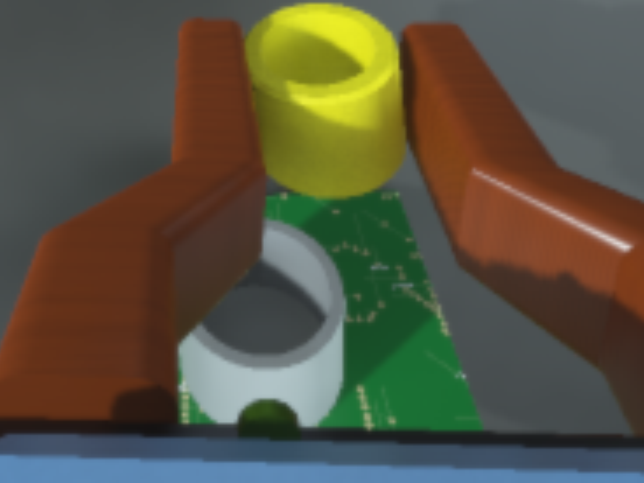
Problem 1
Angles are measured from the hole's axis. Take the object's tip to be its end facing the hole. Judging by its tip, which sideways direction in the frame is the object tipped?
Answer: Right

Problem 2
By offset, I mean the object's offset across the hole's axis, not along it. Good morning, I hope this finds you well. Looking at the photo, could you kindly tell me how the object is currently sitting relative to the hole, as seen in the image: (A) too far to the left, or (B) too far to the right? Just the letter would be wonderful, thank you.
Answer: B

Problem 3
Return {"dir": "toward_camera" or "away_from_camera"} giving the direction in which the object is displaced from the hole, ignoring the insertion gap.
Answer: {"dir": "toward_camera"}

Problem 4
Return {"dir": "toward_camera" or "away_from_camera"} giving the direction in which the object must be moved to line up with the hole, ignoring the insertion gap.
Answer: {"dir": "away_from_camera"}
